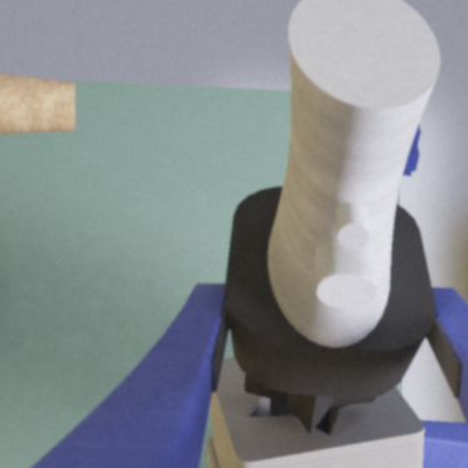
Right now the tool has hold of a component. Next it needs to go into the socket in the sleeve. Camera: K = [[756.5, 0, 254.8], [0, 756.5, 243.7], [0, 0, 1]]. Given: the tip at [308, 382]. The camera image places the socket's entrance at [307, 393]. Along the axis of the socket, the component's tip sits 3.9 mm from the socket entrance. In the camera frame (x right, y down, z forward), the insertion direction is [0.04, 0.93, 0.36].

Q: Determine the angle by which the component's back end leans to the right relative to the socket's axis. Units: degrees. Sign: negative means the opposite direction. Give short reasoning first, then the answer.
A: Tip at [308, 382]
50 mm back along its center line: [340, 177]
If it were straight, that would be at [304, 143]
The difference has a component of 33.7 px to the right
At about 5.82 px/mm, that's 33.7 / 5.82 = 5.8 mm
Its back end leans asin(5.8 / 50) = 7° that way, so its tip points to the left
Answer: +7
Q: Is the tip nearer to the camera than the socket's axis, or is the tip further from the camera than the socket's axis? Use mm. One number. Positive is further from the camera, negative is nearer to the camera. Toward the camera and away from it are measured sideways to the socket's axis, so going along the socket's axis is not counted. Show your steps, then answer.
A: Tip at [308, 382], socket at [307, 393]
Gap along the axis ≈ 3.9 mm
Pushed straight in, it lands at [309, 398]
Its miss has a component of 5.8 px nearer to the camera
Scale that way ≈ 2.65 px/mm
Offset = 5.8 / 2.65 = 2.2 mm
Answer: -2.2
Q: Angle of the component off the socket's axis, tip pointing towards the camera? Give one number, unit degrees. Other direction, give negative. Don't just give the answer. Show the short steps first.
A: If it were straight, the component would be seen about 58° from end-on
It's seen about 42° from end-on
Its back end leans 58 - 42 = 16° nearer to the camera, so its tip points further from the camera
Answer: -16
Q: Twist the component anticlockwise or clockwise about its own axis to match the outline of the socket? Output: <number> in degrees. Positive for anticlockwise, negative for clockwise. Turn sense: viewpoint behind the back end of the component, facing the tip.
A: +15
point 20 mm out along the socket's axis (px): [305, 306]
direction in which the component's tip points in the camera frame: [-0.06, 0.78, 0.62]
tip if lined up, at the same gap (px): [307, 376]
